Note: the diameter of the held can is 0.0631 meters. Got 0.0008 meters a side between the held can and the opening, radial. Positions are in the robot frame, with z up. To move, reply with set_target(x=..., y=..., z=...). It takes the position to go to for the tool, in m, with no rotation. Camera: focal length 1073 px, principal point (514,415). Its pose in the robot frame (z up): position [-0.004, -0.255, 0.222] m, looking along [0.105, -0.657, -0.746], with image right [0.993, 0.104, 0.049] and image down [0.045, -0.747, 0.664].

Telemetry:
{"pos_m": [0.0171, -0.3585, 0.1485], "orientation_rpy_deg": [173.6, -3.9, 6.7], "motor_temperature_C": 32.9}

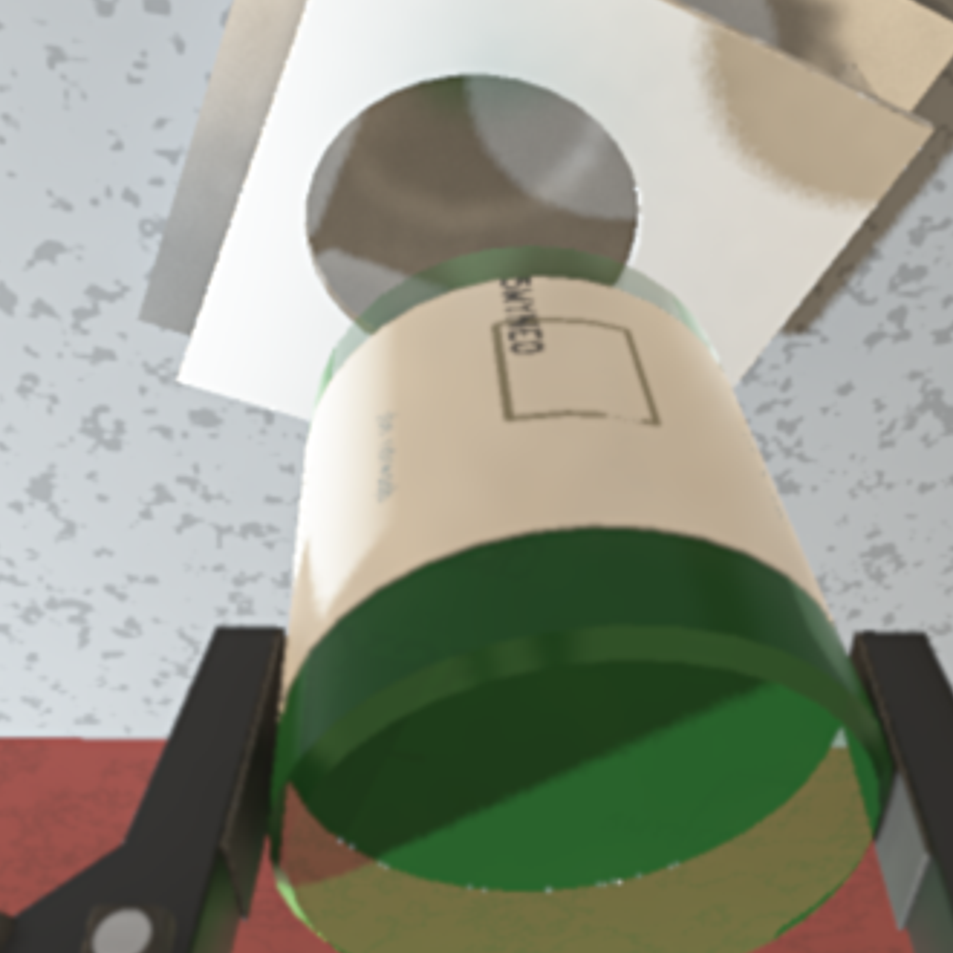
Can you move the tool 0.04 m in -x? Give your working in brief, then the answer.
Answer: Now at [0.0171, -0.3585, 0.1485]
Move by [-0.0400, 0.0000, 0.0000]
x: 0.0171 - 0.0400 = -0.0229
y: -0.3585 + 0.0000 = -0.3585
z: 0.1485 + 0.0000 = 0.1485
Answer: set_target(x=-0.0229, y=-0.3585, z=0.1485)
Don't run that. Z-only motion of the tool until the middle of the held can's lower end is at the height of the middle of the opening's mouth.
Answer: set_target(x=0.0171, y=-0.3585, z=0.0942)
